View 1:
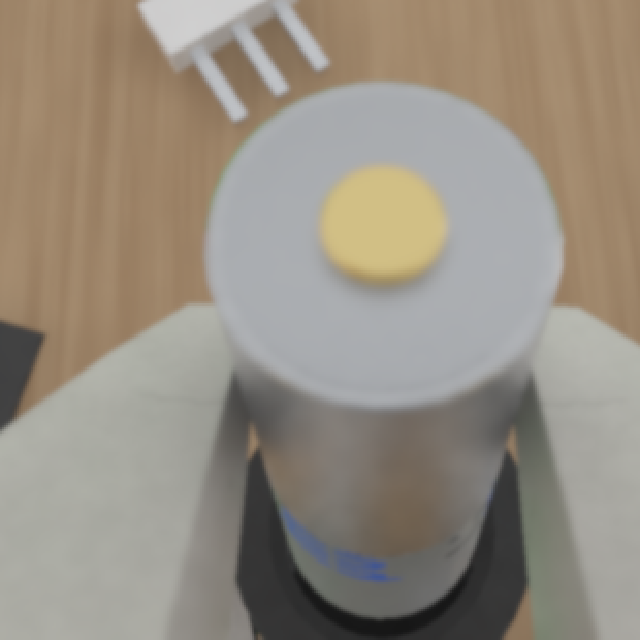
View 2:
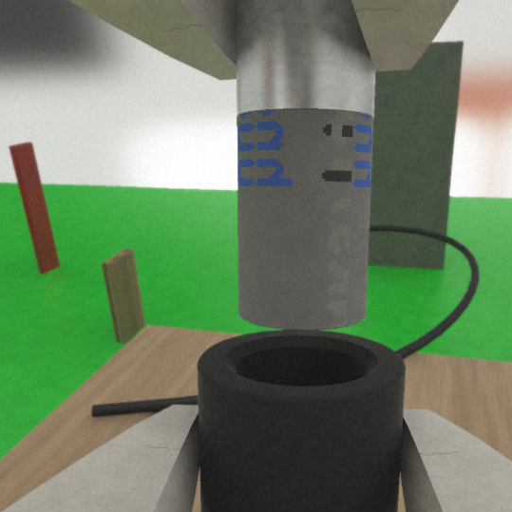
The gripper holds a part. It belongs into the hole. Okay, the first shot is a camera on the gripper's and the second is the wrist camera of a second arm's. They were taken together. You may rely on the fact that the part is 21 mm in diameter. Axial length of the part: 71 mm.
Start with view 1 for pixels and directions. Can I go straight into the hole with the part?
Yes. It's lined up and straight, so guide it straight in.
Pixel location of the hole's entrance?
(381, 525)
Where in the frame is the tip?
(382, 510)
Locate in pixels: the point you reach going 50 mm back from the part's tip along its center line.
(382, 348)
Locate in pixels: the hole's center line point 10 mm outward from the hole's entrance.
(382, 504)
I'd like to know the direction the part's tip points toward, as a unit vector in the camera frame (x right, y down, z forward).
[0.01, 0.58, 0.81]
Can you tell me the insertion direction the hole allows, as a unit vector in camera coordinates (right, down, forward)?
[0.01, 0.58, 0.81]
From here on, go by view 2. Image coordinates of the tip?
(301, 314)
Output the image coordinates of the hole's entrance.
(301, 357)
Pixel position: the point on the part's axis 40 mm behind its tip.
(305, 57)
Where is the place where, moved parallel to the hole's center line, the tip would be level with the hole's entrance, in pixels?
(301, 357)
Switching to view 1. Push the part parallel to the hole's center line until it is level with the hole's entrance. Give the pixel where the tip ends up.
(382, 525)
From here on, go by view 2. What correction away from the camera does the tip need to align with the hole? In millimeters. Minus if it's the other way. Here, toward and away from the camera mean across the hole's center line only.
0.0
